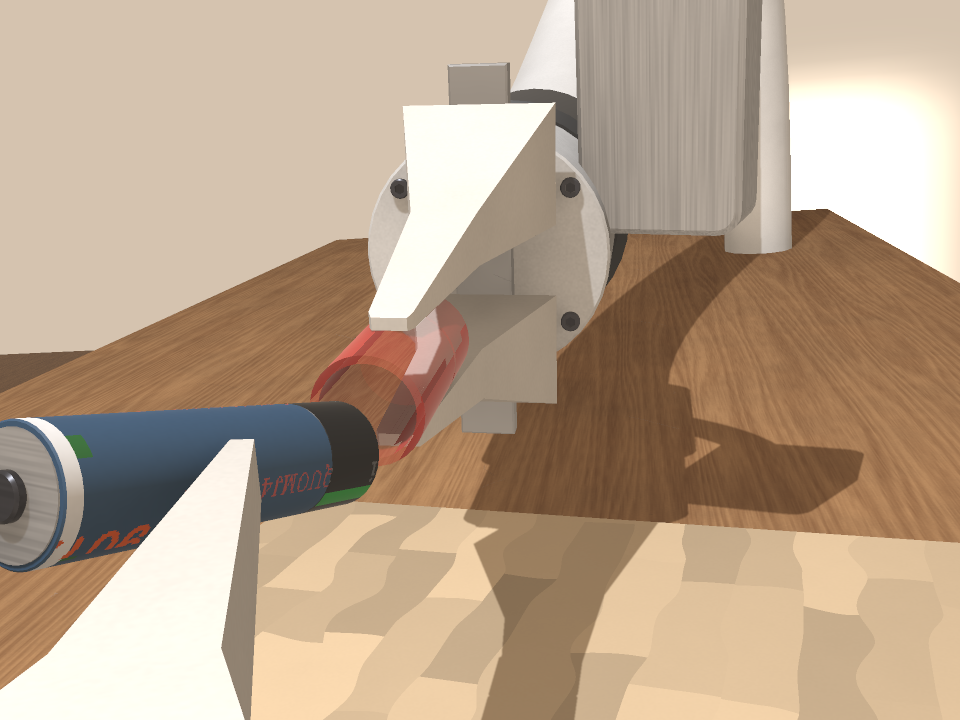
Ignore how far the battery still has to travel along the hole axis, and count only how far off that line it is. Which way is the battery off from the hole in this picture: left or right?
left
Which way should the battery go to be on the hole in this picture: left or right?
right
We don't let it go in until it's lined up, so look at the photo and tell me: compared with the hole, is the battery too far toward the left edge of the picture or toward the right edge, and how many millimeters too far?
Toward the left edge, 1.2 mm
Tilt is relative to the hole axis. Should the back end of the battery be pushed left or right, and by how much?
Right, 20°
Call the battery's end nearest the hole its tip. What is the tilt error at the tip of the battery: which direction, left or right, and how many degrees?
Right, 20°
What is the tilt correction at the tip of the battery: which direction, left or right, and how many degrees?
Left, 20°
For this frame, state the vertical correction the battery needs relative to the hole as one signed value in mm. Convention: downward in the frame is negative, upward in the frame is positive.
+1.8 mm
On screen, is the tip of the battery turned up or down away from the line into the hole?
down
